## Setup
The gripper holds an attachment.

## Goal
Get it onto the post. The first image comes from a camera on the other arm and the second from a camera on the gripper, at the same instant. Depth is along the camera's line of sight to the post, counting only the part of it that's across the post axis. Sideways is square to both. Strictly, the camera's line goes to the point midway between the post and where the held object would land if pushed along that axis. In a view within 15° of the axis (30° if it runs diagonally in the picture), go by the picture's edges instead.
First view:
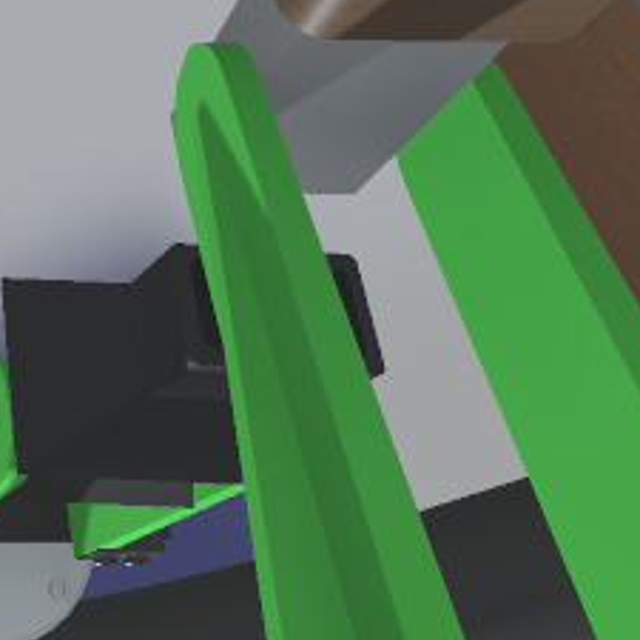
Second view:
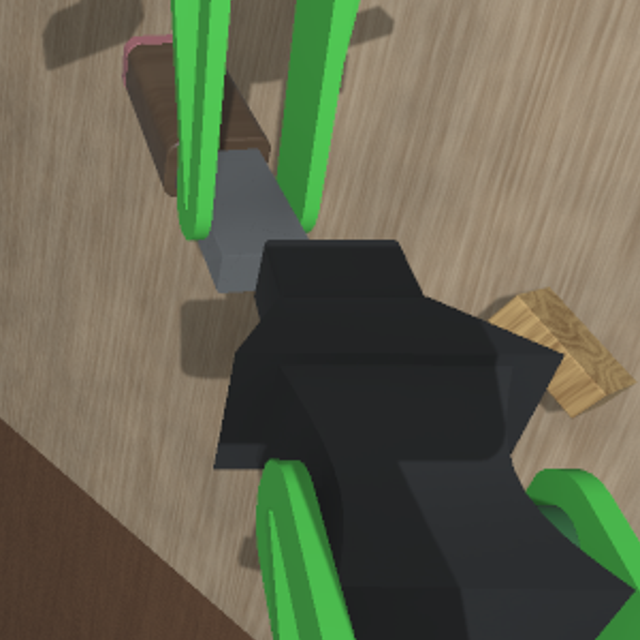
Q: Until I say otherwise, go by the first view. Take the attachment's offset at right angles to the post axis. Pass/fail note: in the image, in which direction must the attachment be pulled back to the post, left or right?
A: Left

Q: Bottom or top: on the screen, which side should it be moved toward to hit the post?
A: top

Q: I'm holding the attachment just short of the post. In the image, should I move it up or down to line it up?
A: up

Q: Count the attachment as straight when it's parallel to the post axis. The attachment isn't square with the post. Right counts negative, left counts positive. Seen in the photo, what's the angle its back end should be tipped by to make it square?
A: -7°

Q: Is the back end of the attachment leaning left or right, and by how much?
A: Left, 7°

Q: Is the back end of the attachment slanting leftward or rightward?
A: It slants leftward.
